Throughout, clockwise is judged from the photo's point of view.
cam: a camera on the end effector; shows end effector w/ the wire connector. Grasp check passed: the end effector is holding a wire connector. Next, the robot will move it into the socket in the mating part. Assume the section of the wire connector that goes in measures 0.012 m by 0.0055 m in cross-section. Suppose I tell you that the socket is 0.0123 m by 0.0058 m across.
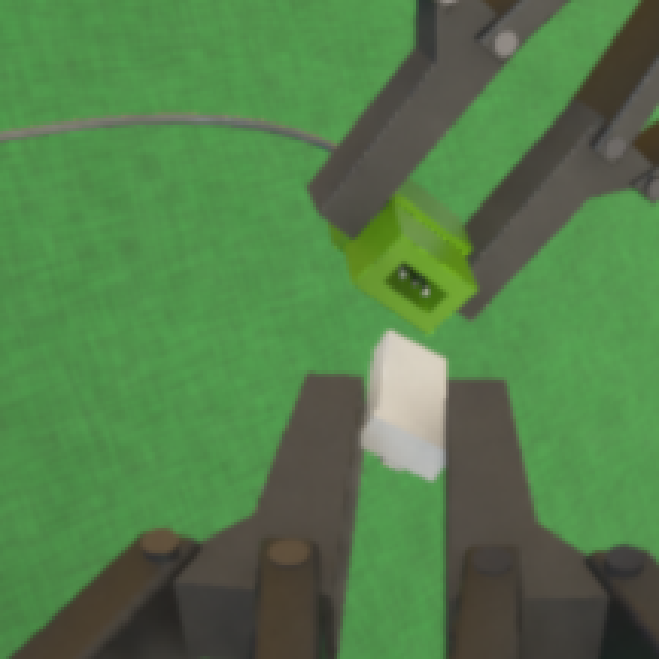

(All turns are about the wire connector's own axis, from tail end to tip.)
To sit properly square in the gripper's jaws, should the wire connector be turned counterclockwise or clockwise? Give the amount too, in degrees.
Counterclockwise, 30°
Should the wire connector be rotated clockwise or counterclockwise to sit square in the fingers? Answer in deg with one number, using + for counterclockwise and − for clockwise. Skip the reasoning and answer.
+30
